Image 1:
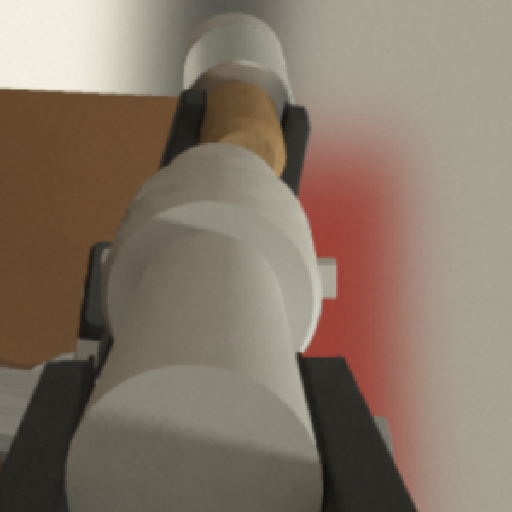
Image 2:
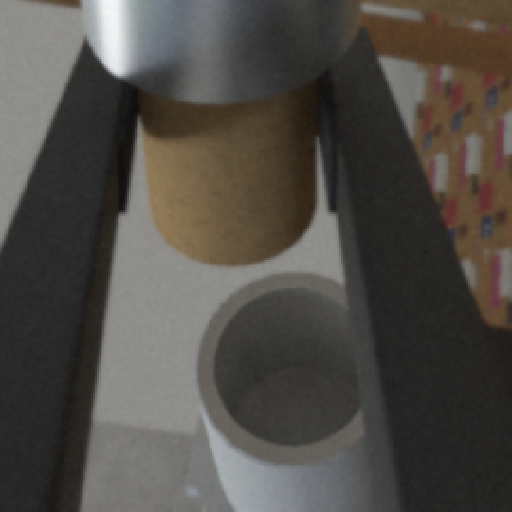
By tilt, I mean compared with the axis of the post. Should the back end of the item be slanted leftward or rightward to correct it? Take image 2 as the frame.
It should be slanted leftward.

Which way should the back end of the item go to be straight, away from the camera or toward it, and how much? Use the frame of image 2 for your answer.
Toward the camera, 9 degrees.

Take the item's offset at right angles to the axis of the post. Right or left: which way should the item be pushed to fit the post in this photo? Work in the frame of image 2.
It should be pushed to the left.

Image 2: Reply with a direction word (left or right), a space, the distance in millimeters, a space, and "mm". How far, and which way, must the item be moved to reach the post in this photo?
left 5.4 mm

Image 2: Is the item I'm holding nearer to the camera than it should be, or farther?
It's farther than it should be.
